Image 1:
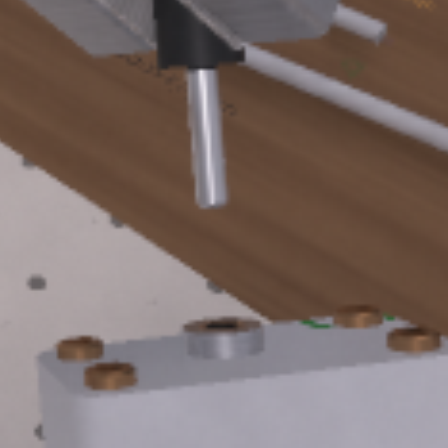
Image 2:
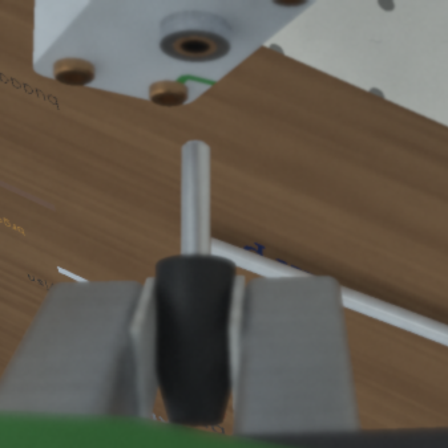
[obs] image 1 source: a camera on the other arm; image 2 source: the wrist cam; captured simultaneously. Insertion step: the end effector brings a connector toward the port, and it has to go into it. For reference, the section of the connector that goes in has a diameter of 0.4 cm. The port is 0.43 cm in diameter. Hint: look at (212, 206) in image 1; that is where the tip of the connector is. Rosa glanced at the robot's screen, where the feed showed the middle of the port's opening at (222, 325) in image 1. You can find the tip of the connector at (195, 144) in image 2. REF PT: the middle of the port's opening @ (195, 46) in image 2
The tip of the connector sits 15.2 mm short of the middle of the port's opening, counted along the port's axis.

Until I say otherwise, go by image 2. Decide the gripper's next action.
It's lined up and straight, so slide it straight in.
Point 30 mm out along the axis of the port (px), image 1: (203, 90)
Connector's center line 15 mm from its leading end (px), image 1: (203, 88)
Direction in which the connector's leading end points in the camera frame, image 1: [0.09, 1.00, 0.04]
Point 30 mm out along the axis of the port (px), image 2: (196, 243)
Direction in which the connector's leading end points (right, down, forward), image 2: [-0.04, -0.97, 0.25]
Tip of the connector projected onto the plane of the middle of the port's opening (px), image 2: (195, 46)
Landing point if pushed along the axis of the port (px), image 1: (222, 325)
